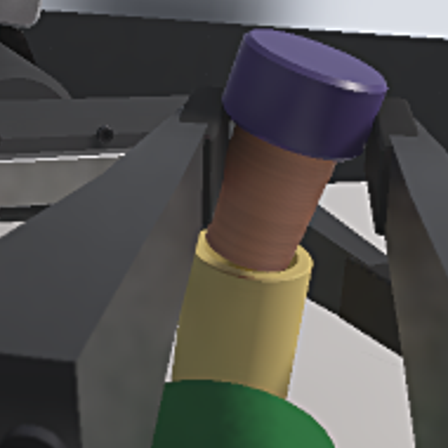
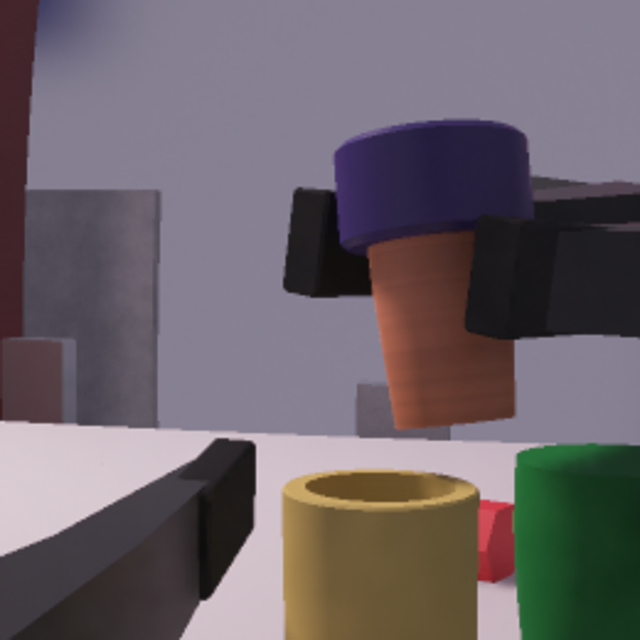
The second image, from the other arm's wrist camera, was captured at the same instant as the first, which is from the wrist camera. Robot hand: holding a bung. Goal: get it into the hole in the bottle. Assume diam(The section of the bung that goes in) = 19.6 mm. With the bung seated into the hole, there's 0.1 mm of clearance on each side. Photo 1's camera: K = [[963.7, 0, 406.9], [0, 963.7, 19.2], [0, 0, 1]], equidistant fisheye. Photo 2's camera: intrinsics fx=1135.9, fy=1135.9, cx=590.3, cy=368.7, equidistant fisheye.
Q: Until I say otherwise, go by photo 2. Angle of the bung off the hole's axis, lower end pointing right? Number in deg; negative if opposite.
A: 7
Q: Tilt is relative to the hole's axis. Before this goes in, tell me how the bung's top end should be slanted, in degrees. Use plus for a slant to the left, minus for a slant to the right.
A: -7°
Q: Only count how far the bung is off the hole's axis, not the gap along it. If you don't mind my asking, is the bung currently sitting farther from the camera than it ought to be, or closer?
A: farther
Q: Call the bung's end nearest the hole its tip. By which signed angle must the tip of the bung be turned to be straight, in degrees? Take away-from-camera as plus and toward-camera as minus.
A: +6°
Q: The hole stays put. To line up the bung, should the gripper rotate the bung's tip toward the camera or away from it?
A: Rotate the tip 6° away from the camera.
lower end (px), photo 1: (247, 248)
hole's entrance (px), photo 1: (251, 251)
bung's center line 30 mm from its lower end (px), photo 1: (299, 105)
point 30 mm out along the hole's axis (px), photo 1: (275, 113)
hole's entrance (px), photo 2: (380, 486)
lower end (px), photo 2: (455, 422)
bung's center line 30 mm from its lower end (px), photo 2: (435, 208)
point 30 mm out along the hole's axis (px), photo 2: (385, 253)
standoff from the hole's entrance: 7.0 mm
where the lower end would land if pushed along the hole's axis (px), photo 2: (454, 472)
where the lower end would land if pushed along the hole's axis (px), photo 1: (242, 281)
